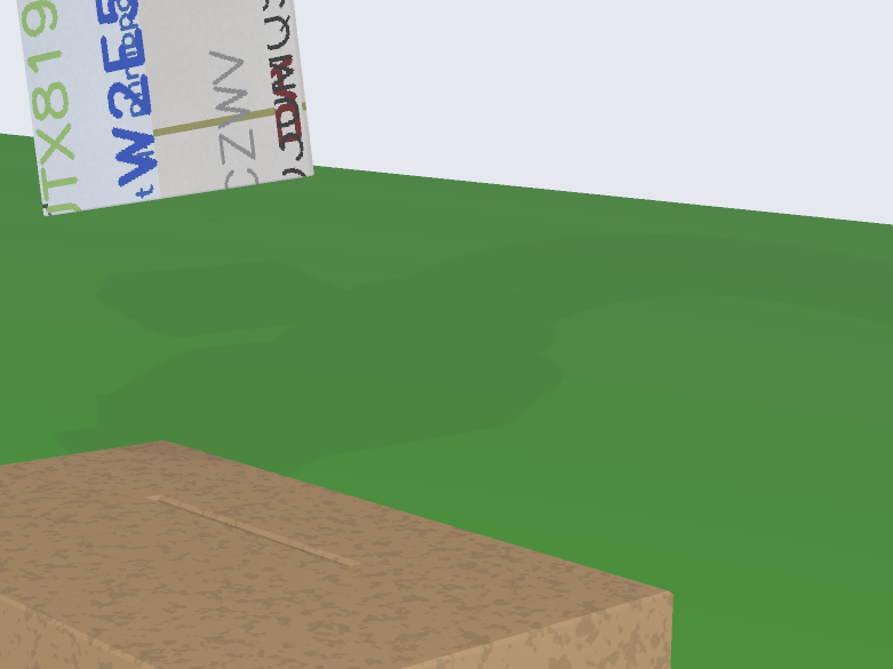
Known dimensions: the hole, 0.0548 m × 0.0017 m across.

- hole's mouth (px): (246, 528)
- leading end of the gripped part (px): (171, 197)
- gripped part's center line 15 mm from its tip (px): (158, 96)
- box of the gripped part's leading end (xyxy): [49, 176, 306, 215]
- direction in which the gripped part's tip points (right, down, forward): [0.11, 0.99, 0.05]
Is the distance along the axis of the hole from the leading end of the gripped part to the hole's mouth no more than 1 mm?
no
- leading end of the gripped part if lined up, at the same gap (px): (246, 189)
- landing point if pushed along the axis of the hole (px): (173, 559)
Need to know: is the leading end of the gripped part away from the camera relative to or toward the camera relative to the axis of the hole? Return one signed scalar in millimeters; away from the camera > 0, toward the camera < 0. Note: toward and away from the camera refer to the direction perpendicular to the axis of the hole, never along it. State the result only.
-17.8
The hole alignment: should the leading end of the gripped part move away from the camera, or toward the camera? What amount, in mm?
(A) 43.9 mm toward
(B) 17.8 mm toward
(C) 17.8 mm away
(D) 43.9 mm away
C
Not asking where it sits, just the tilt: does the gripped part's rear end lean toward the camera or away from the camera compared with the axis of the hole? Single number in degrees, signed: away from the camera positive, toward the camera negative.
7
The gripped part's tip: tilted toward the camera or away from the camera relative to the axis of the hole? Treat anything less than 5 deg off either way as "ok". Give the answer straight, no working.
toward
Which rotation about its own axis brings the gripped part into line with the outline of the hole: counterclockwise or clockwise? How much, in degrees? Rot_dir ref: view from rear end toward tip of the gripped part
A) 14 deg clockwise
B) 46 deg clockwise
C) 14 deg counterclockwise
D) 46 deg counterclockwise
A
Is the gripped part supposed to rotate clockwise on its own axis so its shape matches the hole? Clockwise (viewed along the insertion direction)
yes
